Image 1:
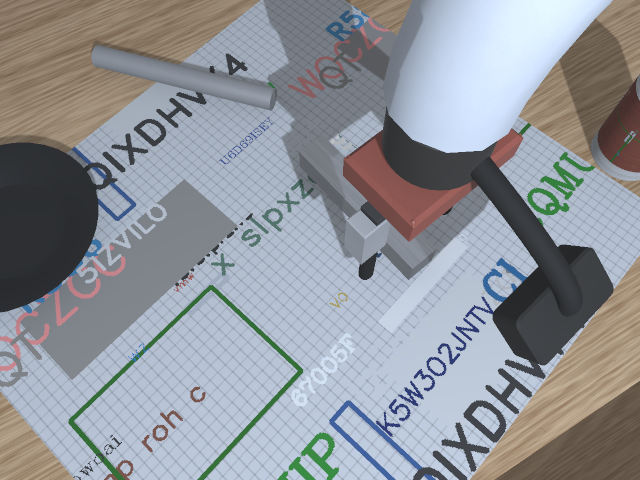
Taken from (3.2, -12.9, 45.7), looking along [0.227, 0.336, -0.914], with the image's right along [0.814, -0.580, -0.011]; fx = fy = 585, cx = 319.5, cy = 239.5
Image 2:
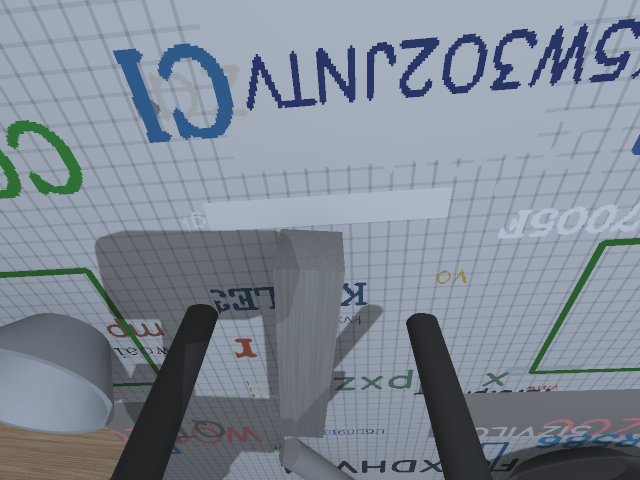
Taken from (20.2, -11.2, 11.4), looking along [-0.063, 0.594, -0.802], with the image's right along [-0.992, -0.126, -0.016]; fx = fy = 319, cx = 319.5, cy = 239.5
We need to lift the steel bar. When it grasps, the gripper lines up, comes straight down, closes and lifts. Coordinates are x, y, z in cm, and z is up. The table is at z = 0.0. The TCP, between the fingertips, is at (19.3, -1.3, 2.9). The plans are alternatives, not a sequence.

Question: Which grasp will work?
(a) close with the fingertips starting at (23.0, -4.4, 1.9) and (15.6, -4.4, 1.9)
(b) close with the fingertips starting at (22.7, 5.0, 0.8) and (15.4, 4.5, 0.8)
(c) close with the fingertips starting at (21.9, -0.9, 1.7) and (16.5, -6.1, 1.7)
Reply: (b)

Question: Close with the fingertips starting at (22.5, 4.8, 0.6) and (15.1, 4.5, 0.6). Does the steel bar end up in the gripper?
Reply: Yes

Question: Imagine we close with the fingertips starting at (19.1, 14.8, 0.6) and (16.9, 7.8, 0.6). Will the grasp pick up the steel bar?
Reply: No.

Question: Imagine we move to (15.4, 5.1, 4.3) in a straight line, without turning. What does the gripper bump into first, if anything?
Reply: Nothing

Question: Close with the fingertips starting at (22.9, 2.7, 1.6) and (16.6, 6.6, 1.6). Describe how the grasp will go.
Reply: It slips out as the fingers close.

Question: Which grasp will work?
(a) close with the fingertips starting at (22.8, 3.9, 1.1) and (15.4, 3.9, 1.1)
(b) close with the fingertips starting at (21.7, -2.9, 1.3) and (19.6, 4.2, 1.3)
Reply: (a)
